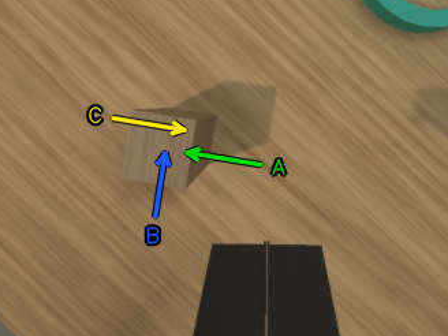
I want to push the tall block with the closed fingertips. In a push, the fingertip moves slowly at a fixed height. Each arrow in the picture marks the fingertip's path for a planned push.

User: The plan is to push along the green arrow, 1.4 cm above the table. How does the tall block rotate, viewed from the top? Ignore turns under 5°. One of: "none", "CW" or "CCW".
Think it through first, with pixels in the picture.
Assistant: The push goes from [260, 164] to [187, 152].
In the picture, it goes mostly left.
The center of mass is at [176, 141]. Projected to the push's height, it's at [186, 137].
The push's line passes below the center of mass.
Pushing left, below the center of mass, turns it clockwise.
Answer: CW
